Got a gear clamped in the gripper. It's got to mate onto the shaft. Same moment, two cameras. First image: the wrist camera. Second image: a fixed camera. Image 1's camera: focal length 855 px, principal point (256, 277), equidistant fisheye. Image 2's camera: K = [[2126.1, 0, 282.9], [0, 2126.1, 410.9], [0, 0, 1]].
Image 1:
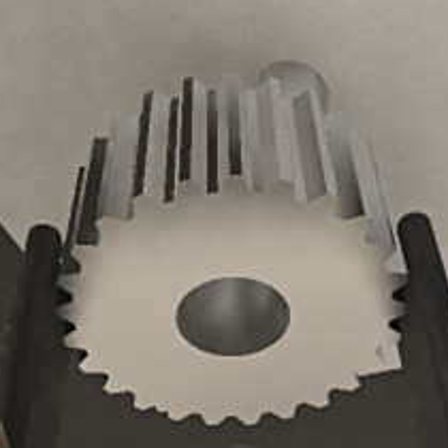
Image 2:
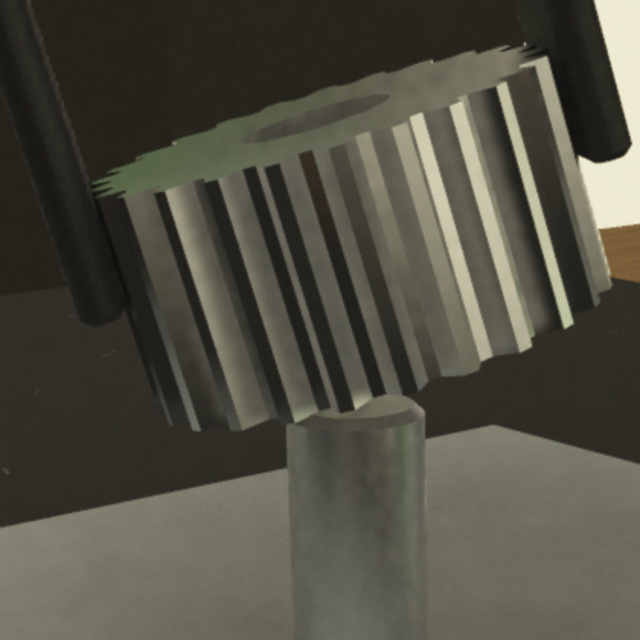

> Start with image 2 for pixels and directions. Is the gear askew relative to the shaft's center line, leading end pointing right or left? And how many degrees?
Right, 15°

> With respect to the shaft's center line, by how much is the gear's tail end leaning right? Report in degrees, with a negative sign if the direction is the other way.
-15

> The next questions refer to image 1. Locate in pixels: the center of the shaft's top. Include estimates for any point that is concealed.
(257, 184)

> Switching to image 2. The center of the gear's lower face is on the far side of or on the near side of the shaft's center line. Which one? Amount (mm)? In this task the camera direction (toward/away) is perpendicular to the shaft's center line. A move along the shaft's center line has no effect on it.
Far side, 1 mm

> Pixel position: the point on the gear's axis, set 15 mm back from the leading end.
(339, 196)

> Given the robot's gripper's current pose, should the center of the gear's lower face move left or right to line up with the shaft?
Left

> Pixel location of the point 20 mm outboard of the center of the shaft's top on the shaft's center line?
(349, 203)

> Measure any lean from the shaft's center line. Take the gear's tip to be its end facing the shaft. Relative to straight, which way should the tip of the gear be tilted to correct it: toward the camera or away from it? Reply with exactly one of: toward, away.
toward

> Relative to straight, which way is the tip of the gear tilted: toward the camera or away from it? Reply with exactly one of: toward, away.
away

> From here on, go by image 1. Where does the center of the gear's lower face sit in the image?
(229, 207)

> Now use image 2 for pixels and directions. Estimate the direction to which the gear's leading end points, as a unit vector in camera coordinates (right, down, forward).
[0.29, 0.92, 0.24]

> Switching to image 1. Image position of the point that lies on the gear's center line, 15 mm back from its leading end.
(231, 276)

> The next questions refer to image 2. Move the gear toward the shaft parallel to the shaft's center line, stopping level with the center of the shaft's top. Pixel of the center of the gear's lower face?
(384, 402)

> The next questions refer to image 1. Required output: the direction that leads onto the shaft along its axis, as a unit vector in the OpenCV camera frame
[0.22, -0.67, 0.71]

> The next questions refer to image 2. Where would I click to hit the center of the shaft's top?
(354, 404)

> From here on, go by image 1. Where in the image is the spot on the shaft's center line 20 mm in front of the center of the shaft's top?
(225, 271)

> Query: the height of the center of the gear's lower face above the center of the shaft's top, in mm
6 mm

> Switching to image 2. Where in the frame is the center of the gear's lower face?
(382, 340)

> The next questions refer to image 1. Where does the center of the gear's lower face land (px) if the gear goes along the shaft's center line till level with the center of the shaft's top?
(239, 183)

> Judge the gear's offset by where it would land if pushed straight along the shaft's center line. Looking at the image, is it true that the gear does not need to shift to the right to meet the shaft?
No

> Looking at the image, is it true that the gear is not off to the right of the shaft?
Yes

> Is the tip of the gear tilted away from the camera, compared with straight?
Yes

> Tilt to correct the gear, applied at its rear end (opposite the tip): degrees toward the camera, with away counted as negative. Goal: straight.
-5°
